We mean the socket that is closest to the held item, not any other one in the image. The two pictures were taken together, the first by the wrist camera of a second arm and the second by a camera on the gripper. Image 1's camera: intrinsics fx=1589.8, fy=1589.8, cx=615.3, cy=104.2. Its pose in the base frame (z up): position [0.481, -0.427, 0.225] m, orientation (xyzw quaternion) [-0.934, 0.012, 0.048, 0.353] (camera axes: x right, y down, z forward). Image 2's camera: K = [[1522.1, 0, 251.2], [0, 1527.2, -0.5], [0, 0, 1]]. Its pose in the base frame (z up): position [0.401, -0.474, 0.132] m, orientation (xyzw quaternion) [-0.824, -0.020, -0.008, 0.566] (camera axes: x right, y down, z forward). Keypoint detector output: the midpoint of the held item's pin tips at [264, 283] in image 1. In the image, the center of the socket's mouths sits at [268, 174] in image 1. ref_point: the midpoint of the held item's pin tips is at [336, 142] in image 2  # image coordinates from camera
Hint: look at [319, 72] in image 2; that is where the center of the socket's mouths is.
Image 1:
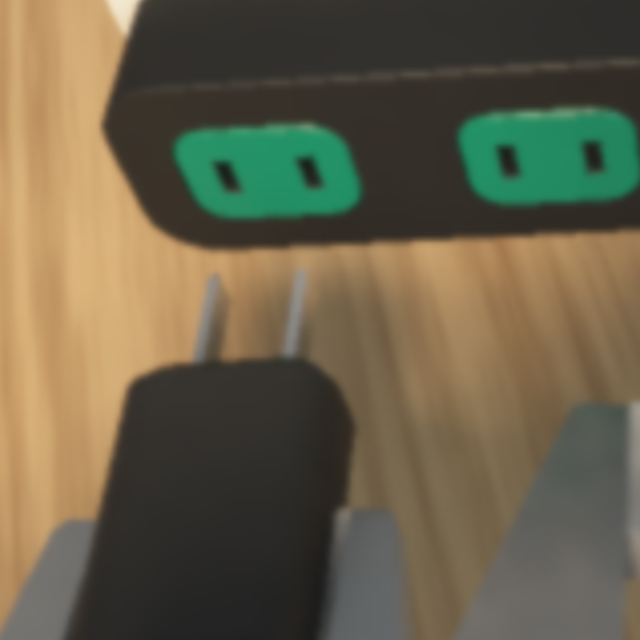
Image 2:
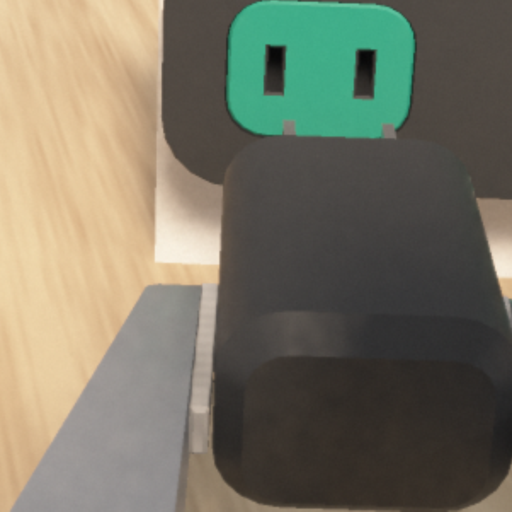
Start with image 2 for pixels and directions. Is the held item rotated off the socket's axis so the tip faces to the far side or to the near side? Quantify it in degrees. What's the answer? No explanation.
0°
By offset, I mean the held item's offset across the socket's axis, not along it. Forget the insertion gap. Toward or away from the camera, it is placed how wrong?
Too far away from the camera
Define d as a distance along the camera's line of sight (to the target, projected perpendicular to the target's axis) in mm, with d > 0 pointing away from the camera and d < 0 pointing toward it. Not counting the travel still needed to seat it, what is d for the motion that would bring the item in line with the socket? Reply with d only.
-2
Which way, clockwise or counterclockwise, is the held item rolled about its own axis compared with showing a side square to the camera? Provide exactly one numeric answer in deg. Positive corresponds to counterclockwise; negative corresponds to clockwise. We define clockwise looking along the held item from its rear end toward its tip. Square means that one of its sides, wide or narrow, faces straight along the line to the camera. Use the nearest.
-9
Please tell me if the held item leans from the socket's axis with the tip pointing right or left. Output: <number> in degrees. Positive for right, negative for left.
-1
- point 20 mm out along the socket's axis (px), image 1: [246, 284]
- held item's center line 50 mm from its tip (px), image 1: [206, 620]
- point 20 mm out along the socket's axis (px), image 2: [322, 135]
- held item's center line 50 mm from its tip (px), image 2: [360, 369]
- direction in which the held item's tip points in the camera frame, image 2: [0.00, -0.36, 0.93]
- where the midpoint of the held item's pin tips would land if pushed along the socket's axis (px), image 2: [333, 82]
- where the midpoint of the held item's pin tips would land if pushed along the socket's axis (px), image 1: [283, 180]
